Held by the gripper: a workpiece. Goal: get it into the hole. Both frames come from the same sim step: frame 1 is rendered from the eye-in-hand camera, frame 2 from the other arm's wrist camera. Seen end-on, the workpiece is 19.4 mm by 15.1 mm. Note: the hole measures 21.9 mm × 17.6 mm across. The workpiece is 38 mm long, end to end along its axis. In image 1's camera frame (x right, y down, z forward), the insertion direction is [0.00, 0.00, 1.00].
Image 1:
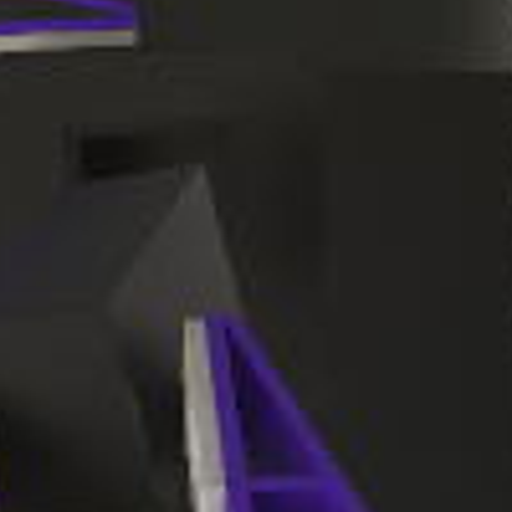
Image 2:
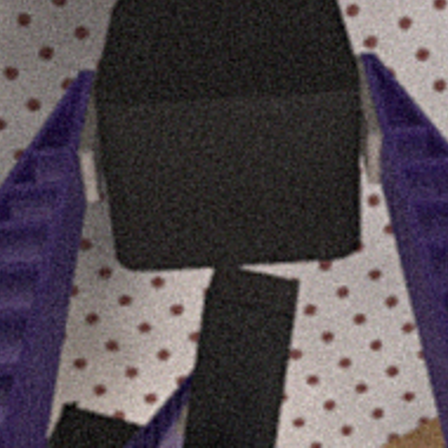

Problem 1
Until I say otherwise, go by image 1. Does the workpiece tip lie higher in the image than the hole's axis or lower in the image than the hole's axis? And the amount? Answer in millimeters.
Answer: 0.0 mm

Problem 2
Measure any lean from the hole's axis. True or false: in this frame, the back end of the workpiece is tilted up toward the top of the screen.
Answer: False

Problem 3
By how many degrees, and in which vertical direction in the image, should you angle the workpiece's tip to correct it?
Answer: 13° down

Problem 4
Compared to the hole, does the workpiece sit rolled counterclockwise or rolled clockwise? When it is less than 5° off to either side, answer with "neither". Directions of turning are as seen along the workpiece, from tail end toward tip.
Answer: Counterclockwise

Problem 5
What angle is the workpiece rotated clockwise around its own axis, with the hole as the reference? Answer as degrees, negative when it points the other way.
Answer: -10

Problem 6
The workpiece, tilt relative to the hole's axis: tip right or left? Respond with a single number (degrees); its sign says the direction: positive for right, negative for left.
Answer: +16

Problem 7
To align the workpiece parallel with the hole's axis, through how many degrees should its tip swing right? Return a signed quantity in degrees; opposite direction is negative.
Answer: -16

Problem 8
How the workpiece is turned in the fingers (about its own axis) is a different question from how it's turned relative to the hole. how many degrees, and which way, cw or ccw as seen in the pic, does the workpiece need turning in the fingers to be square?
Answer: 12° cw

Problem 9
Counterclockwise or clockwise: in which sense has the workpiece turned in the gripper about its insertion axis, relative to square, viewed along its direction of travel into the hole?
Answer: Counterclockwise
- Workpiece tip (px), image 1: (157, 260)
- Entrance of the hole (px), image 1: (154, 226)
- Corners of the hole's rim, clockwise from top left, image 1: (76, 139), (223, 131), (232, 314), (85, 322)
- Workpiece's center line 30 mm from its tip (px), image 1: (78, 383)
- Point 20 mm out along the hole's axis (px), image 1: (160, 252)
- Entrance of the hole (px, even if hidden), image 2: (246, 186)
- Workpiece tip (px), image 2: (253, 287)
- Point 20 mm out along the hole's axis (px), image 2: (252, 263)
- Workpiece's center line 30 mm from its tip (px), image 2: (233, 421)
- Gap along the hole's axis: 26.0 mm
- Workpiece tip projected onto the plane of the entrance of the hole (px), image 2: (247, 188)
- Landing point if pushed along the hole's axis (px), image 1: (150, 226)

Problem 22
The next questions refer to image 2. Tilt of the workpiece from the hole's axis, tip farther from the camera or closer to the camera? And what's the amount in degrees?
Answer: Farther, 16°

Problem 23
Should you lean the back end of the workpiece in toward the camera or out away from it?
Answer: away

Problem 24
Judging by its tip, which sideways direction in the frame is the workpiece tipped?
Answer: Right

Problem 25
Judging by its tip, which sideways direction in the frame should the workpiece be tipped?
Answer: Left
